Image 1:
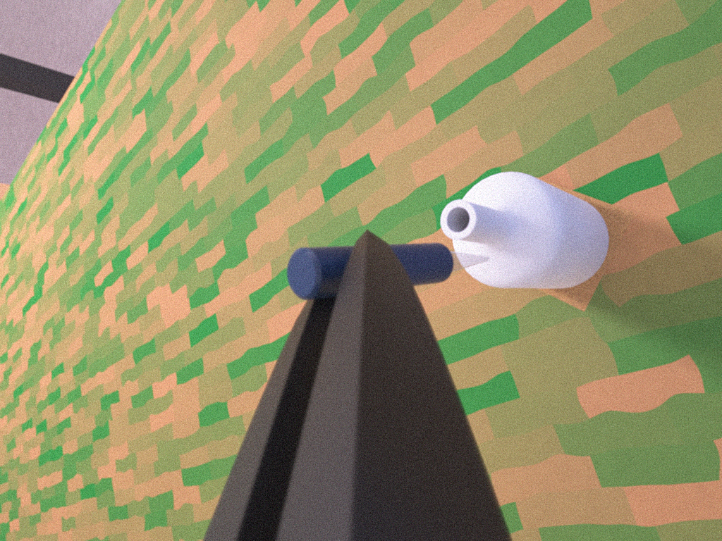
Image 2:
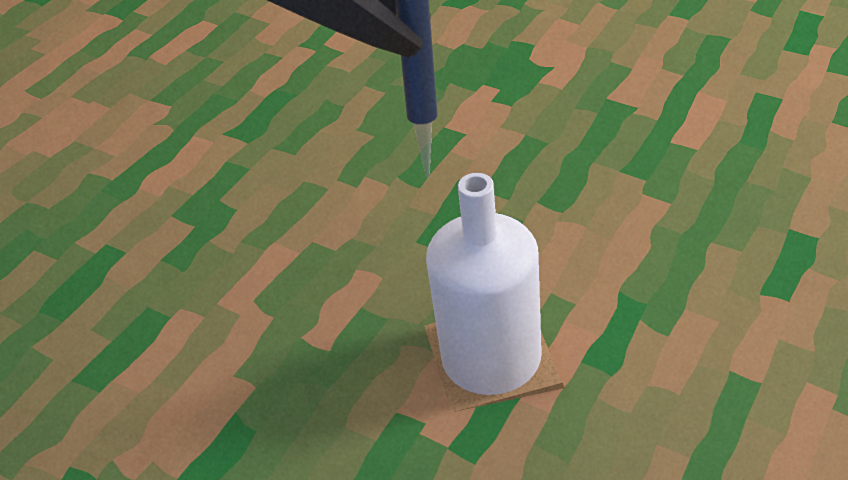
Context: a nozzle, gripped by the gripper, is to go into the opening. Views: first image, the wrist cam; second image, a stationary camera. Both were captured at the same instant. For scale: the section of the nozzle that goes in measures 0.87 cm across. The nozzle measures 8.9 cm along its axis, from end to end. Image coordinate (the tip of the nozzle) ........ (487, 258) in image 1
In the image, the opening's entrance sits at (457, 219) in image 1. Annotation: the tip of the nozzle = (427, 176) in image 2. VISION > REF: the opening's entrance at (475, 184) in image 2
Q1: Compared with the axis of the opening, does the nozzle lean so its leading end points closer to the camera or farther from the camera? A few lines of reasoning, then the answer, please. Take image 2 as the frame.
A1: Leading end at (427, 176)
50 mm back along its center line: (418, 77)
If it were straight, that would be at (415, 87)
The difference has a component of 9.9 px farther from the camera
At about 1.48 px/mm, that's 9.9 / 1.48 = 6.7 mm
Its back end leans asin(6.7 / 50) = 8° that way, so its leading end points closer to the camera
=> Closer
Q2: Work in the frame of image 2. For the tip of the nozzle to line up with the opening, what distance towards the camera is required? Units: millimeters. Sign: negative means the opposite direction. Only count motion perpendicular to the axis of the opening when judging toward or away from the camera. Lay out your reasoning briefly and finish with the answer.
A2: Image 2: leading end at (427, 176), opening at (475, 184)
Image 1: leading end at (487, 258), opening at (457, 219)
Let g be the gap along the axis, d the offset away from image 2's camera, and s the offset to the right in image 2
s ≈ -20.8 mm
In image 2 it looks 5.4 mm out along the axis: 0.73 g + 0.68 d + 0.02 s = 5.4
In image 1 it looks 11.6 mm across the axis (down is positive): 0.93 d - 0.36 s = 11.6
Solving: g = 3.8 mm, d = 4.4 mm
=> 4.4
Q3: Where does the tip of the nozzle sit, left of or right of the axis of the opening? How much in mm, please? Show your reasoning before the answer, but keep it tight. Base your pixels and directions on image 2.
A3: Leading end at (427, 176), opening at (475, 184)
Gap along the axis ≈ 3.8 mm
Pushed straight in, it lands at (428, 182)
Its miss has a component of 46.5 px left
Scale that way ≈ 2.24 px/mm
Offset = 46.5 / 2.24 = 20.8 mm
=> 20.8 mm left
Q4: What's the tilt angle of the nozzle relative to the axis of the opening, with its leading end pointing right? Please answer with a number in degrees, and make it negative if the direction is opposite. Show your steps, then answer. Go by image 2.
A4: Leading end at (427, 176)
50 mm back along its center line: (418, 77)
If it were straight, that would be at (415, 87)
The difference has a component of 4.5 px right
At about 2.43 px/mm, that's 4.5 / 2.43 = 1.9 mm
Its back end leans asin(1.9 / 50) = 2° that way, so its leading end points left
=> -2
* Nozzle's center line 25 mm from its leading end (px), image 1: (448, 261)
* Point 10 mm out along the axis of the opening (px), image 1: (445, 216)
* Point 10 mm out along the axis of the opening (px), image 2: (473, 167)
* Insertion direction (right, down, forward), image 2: [0.10, 0.69, 0.72]
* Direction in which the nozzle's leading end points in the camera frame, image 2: [0.07, 0.78, 0.62]
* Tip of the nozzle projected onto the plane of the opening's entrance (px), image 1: (491, 259)
